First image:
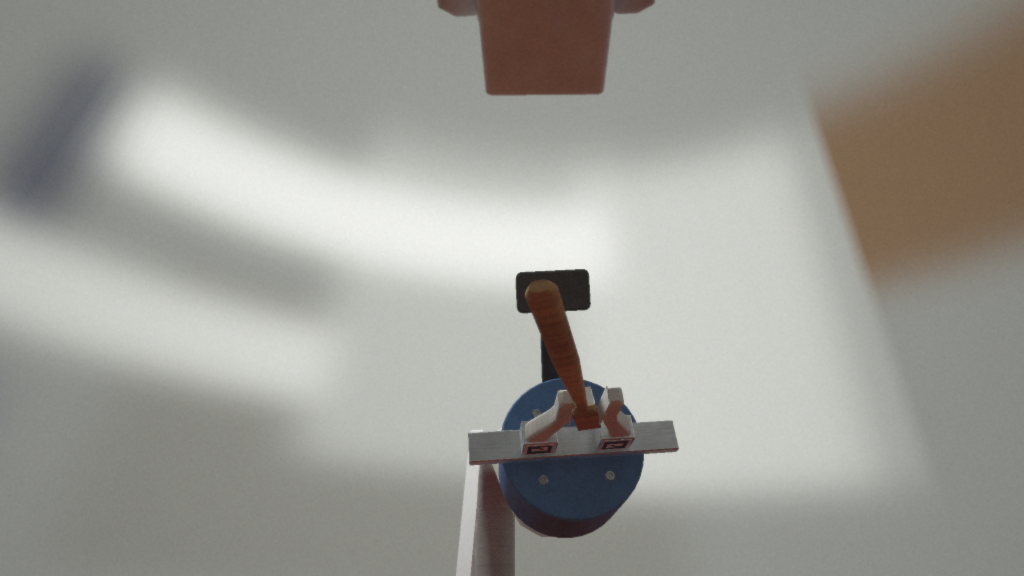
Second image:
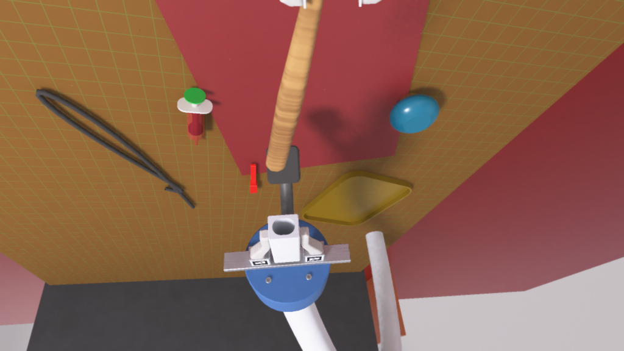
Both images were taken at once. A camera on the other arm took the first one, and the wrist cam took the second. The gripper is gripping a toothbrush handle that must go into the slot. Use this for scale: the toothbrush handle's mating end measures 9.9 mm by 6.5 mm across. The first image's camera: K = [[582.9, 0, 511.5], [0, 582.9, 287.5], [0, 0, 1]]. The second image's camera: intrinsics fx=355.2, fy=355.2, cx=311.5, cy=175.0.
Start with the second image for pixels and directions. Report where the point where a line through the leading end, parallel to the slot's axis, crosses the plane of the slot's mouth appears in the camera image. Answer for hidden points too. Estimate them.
[281, 219]
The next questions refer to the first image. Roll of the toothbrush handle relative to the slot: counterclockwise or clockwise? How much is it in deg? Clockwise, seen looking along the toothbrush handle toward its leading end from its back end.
clockwise, 6°
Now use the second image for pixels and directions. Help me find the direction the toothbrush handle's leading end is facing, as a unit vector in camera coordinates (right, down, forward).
[-0.20, 0.47, 0.86]
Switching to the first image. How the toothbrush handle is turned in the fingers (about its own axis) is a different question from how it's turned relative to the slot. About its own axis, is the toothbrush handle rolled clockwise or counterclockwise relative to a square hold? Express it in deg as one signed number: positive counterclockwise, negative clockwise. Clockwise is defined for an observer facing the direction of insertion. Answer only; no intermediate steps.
0
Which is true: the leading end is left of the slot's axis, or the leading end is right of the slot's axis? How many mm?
left, 1 mm
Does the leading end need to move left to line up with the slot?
no
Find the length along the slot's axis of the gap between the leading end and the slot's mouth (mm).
71 mm
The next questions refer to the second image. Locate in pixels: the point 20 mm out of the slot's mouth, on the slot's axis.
[282, 215]
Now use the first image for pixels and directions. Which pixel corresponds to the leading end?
[539, 285]
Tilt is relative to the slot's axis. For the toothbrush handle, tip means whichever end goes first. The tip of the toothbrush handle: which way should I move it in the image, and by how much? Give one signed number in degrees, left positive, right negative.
-10°
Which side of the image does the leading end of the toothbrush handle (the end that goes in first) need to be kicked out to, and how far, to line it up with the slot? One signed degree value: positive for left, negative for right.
-10°
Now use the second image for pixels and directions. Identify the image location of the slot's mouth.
[283, 226]
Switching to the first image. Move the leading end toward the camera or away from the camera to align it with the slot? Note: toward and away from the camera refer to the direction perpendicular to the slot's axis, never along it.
away
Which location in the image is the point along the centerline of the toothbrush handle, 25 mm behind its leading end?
[553, 324]
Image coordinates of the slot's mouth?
[544, 63]
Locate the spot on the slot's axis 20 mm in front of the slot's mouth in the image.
[544, 142]
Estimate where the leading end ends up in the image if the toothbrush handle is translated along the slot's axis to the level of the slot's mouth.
[539, 83]
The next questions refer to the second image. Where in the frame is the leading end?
[274, 167]
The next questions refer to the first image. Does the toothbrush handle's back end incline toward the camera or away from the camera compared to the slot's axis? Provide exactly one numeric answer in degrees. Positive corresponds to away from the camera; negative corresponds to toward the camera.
1
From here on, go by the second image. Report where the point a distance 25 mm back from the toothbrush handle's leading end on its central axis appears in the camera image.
[280, 140]
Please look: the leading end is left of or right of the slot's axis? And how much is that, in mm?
left, 1 mm
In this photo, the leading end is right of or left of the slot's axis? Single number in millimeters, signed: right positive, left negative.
-1
